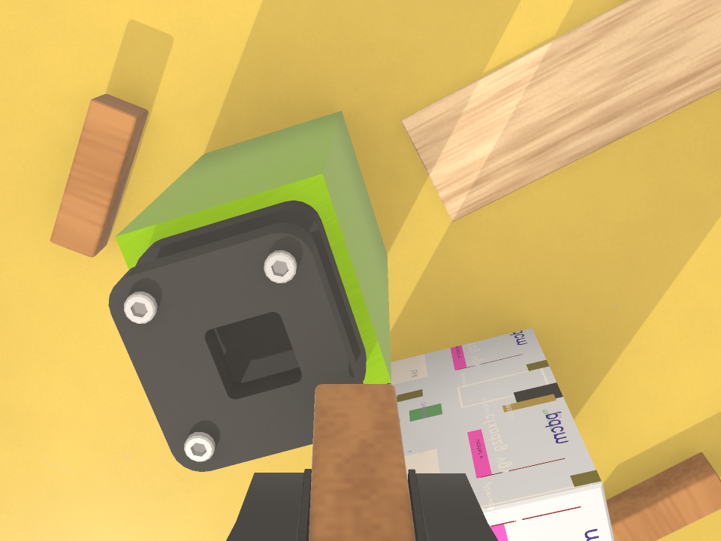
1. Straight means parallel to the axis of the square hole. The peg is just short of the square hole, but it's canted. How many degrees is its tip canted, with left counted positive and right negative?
+3°

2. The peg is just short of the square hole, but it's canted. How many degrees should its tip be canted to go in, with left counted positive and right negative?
-3°

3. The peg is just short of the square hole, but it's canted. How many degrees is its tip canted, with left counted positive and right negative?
+3°

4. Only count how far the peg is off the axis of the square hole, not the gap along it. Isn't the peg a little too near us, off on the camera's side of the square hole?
No

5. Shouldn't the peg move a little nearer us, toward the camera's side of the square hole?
Yes

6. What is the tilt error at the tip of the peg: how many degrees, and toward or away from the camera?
3° toward the camera

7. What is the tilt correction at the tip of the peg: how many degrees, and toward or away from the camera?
3° away from the camera

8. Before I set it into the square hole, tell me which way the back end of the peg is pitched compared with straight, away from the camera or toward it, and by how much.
Away from the camera by 3°

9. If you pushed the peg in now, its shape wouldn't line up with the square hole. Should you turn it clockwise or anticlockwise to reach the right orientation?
Turn it anticlockwise.

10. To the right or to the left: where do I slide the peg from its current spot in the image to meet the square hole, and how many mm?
To the left, 18 mm

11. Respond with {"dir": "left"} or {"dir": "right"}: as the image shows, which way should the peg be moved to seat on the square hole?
{"dir": "left"}
